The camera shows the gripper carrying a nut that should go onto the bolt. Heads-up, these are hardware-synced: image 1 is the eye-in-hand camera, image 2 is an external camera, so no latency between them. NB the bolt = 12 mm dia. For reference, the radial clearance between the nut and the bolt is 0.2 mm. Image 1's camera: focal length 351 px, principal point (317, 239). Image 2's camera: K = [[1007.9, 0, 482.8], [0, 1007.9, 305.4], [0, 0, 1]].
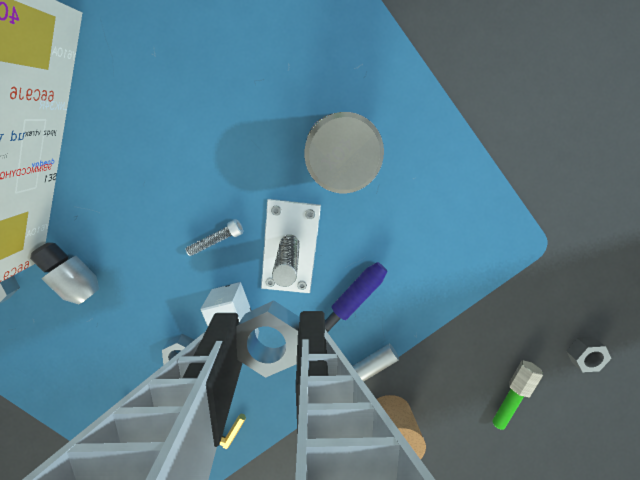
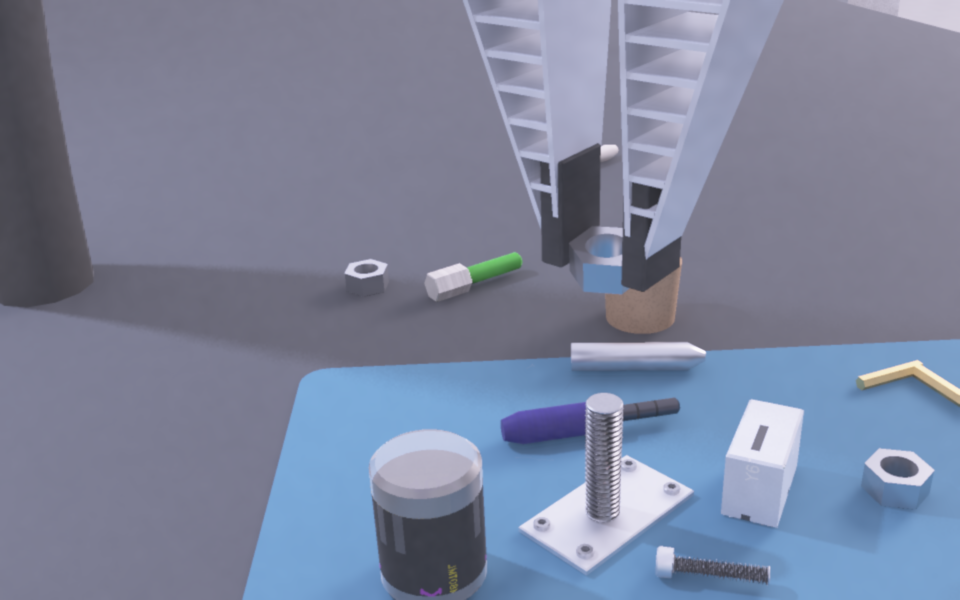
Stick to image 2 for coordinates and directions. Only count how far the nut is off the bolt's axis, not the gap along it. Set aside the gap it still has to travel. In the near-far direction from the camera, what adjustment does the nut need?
Move it farther from the camera.
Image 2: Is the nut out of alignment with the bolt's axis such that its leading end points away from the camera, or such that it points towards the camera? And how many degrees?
away, 10°
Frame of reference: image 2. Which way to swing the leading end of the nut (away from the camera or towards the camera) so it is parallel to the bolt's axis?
towards
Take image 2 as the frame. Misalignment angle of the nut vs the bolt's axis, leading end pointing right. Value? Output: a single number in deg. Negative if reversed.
1
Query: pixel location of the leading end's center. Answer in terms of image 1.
(272, 330)
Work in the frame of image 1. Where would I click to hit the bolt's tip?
(284, 276)
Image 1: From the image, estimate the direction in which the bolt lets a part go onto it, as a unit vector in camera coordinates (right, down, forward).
[-0.02, -0.33, 0.94]
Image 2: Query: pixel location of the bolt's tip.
(604, 402)
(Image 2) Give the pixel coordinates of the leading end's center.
(606, 274)
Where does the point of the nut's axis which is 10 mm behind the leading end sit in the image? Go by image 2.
(606, 246)
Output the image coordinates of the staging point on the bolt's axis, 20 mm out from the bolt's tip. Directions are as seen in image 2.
(605, 347)
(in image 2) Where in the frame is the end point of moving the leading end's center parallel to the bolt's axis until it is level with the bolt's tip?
(604, 403)
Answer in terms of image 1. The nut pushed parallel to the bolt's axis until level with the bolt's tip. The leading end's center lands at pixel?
(283, 274)
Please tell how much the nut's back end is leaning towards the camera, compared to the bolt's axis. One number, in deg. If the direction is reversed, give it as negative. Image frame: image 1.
8
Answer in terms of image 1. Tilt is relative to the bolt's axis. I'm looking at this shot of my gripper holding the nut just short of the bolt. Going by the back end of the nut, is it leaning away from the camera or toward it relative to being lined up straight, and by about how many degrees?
Toward the camera, 8°
